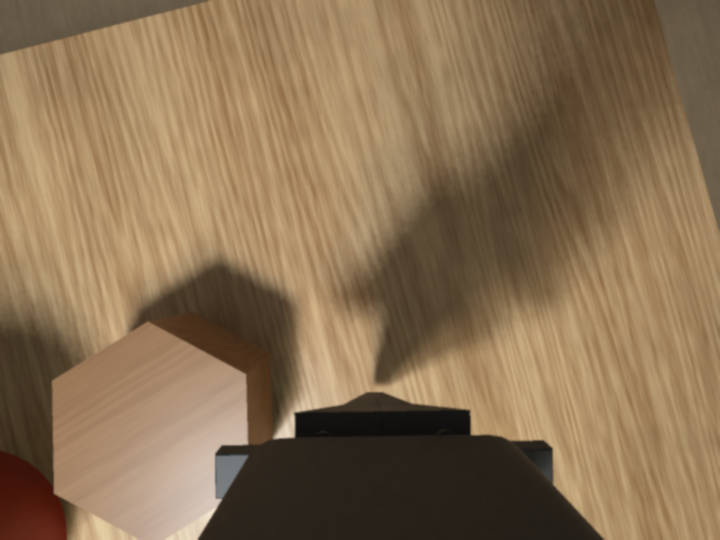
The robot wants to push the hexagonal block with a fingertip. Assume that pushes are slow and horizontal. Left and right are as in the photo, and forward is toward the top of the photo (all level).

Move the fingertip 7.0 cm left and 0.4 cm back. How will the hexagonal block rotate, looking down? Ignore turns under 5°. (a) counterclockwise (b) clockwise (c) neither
c

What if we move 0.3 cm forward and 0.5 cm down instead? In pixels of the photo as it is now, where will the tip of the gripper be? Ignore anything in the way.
(373, 387)

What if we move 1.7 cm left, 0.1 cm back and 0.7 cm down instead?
(337, 394)
